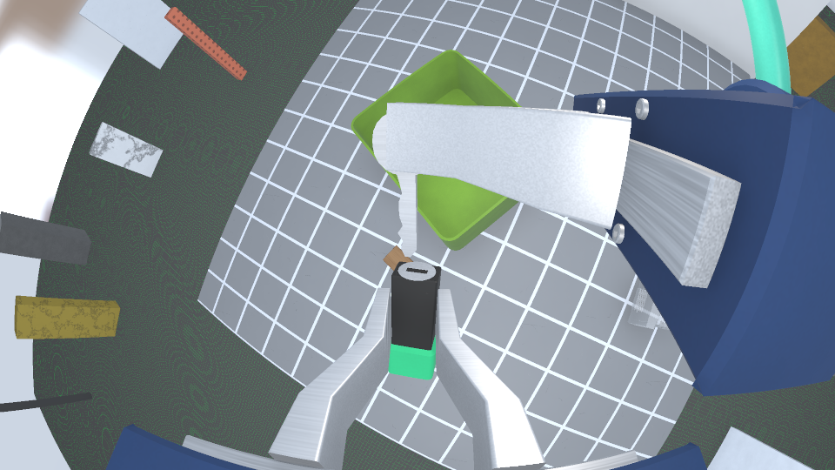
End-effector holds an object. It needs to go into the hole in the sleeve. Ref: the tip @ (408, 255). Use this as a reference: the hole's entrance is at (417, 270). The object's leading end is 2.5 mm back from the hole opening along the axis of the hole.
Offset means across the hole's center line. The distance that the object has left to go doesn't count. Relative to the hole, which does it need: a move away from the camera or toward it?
toward
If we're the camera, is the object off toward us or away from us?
away from us
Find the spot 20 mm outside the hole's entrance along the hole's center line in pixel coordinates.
(419, 212)
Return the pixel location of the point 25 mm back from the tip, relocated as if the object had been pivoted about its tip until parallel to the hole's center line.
(410, 182)
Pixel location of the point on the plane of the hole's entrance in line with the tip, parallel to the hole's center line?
(408, 262)
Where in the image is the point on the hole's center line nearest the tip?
(417, 264)
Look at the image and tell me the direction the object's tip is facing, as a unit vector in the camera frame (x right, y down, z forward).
[0.02, 0.90, 0.45]
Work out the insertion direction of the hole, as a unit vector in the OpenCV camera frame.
[-0.03, 0.91, 0.41]
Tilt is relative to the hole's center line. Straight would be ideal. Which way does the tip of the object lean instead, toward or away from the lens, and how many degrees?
Away from the lens, 3°
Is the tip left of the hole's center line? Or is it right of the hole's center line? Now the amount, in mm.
left, 3.0 mm
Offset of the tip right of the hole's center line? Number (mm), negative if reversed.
-3.0
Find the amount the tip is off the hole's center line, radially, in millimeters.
6.5 mm
